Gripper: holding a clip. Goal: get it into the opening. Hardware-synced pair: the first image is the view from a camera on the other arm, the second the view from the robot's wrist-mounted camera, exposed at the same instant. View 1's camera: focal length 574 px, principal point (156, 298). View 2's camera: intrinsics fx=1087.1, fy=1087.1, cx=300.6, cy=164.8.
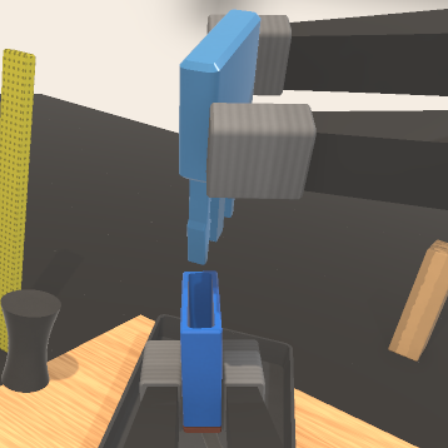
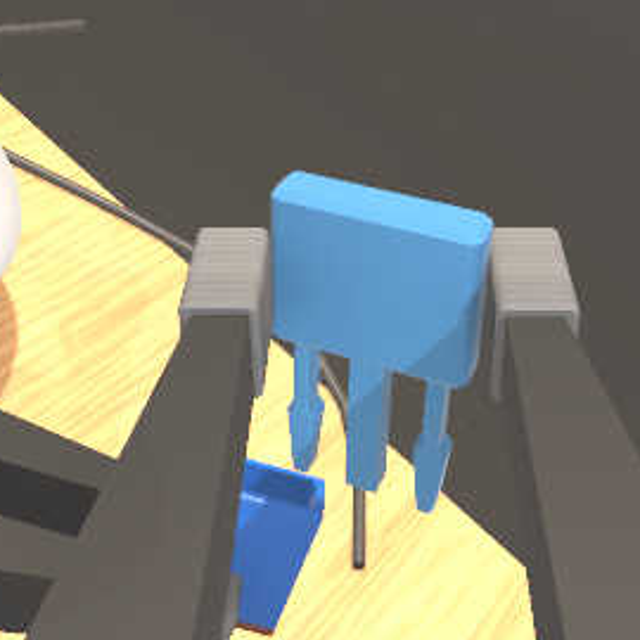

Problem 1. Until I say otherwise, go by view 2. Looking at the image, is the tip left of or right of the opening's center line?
right

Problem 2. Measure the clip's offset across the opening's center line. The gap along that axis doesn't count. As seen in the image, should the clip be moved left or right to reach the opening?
Left

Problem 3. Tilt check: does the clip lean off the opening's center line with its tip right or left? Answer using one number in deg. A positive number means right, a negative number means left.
16

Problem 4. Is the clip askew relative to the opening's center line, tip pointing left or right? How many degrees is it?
right, 16°

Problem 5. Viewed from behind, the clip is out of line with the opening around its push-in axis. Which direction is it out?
Clockwise

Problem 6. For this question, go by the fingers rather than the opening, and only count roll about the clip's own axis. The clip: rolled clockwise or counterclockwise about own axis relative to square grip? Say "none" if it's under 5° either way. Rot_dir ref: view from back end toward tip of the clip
clockwise

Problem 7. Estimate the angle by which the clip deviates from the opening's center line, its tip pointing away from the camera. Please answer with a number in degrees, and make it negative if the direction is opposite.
6

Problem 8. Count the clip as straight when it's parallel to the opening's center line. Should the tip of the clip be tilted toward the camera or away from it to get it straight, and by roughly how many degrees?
Toward the camera, 6°
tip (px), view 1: (211, 235)
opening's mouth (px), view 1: (200, 298)
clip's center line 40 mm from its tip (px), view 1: (221, 65)
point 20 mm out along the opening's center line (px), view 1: (199, 209)
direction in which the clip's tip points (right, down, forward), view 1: [0.02, 0.70, 0.71]
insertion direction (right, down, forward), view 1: [0.05, 0.88, 0.48]
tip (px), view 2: (365, 481)
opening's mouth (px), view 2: (236, 473)
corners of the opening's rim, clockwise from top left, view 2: (157, 437), (317, 481), (316, 509), (151, 463)
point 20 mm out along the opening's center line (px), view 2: (276, 365)
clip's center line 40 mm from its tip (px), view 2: (378, 240)
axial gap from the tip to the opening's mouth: 7.2 mm
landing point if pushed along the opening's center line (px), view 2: (348, 517)
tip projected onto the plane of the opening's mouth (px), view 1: (211, 263)

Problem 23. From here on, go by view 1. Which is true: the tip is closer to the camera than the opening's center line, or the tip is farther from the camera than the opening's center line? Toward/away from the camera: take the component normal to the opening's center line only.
farther
